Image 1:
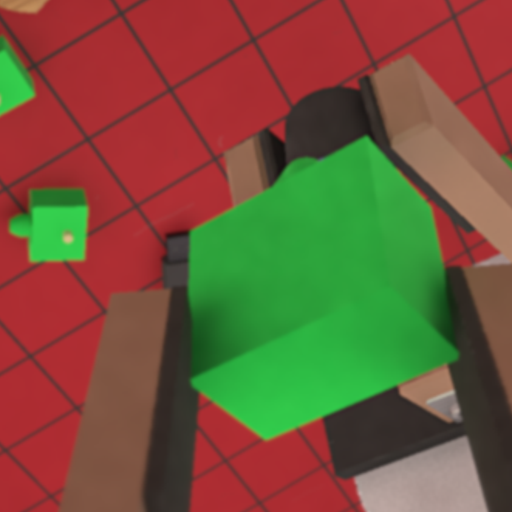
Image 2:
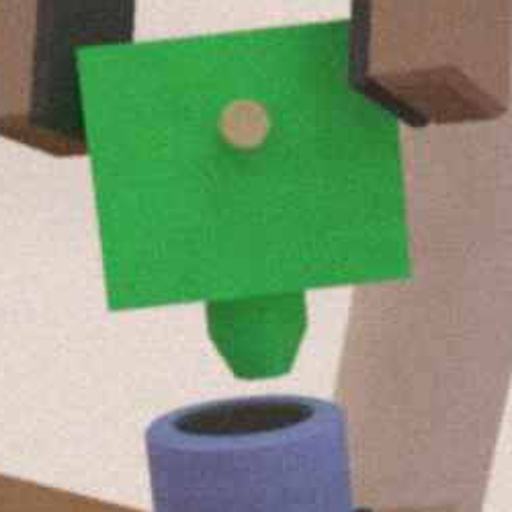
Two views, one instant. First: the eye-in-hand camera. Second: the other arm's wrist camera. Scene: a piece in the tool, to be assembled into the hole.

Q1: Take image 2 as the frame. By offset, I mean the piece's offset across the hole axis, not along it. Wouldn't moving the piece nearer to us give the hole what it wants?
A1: Yes
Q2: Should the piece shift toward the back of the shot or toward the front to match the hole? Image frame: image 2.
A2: Toward the front
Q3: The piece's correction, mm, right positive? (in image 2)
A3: -1.9 mm
